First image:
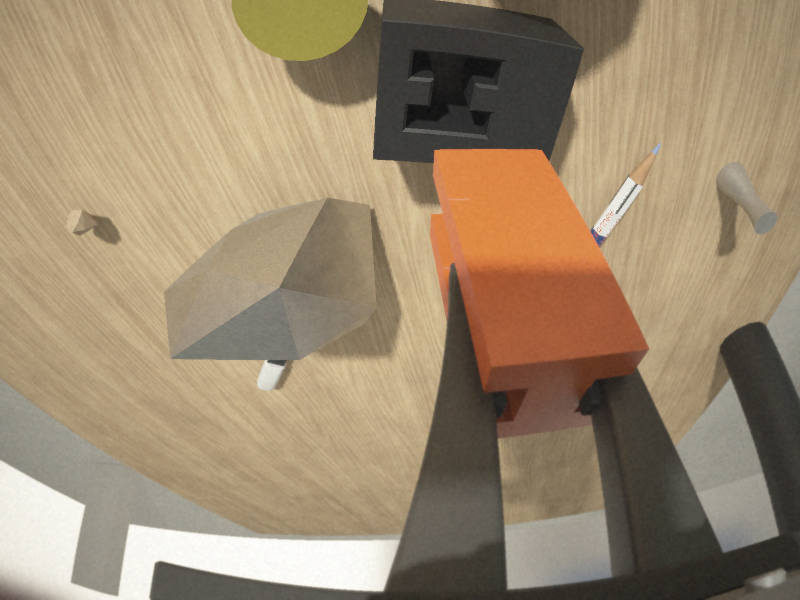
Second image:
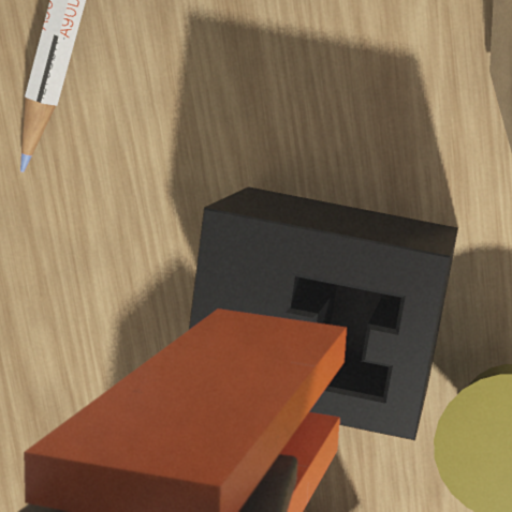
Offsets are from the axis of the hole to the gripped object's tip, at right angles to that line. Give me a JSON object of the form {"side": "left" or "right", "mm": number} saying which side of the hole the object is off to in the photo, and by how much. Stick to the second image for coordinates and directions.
{"side": "left", "mm": 2.9}
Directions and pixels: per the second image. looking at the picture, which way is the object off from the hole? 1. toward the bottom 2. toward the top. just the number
2
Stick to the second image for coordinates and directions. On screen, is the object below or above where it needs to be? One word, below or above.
above
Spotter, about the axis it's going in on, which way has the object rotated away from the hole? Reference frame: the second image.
Counterclockwise
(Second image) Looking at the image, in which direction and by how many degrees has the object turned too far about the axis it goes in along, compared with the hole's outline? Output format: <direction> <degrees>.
counterclockwise 5
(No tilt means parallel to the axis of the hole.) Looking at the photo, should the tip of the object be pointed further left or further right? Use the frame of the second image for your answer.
It should be pointed further left.
